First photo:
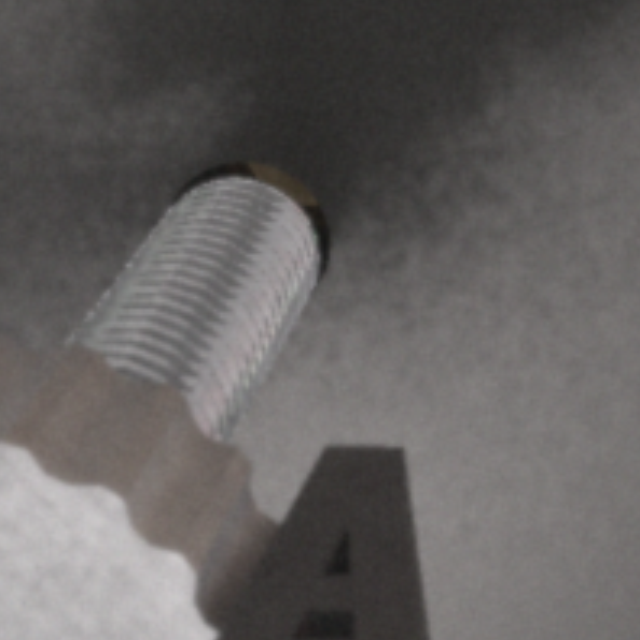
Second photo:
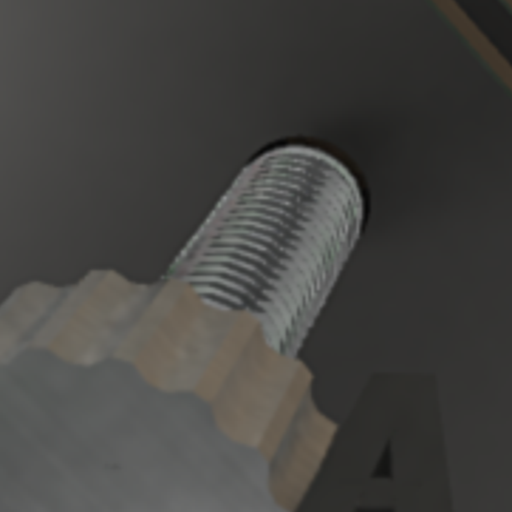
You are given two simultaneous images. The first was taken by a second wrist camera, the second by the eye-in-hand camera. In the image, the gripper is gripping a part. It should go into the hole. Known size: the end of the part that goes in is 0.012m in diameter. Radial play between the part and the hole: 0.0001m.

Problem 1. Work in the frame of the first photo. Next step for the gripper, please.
It's lined up and straight, so slide it straight in.
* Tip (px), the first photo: (241, 250)
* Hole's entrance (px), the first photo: (247, 240)
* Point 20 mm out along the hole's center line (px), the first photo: (178, 347)
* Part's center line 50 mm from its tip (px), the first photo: (20, 588)
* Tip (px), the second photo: (299, 205)
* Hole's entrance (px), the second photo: (304, 199)
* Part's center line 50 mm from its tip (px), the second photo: (126, 477)
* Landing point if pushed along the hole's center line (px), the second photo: (304, 198)
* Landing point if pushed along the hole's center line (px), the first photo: (247, 241)

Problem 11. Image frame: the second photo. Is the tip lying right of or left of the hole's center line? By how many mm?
0.0 mm
